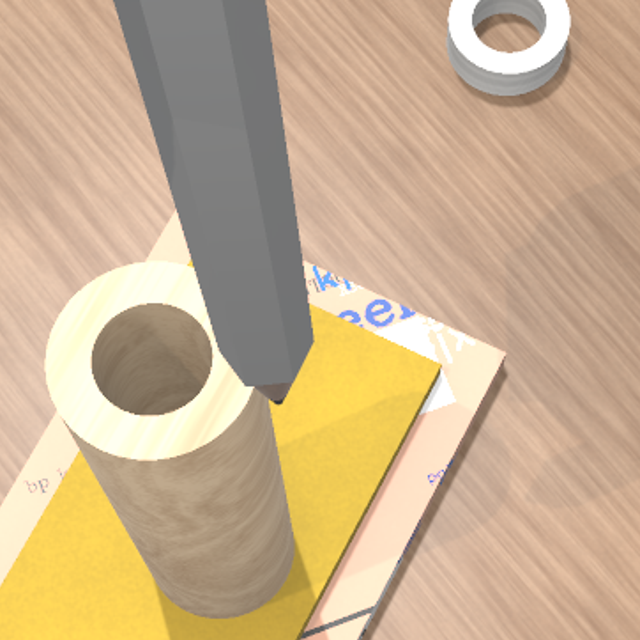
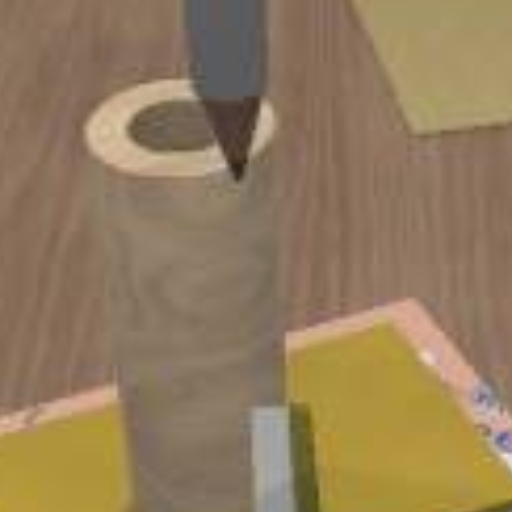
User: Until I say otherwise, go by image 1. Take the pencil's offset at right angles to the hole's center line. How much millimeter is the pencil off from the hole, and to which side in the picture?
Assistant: 11.4 mm to the right
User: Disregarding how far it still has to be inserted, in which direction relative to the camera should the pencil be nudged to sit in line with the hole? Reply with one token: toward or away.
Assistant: away
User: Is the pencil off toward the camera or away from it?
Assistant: toward
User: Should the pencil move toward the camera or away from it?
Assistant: away
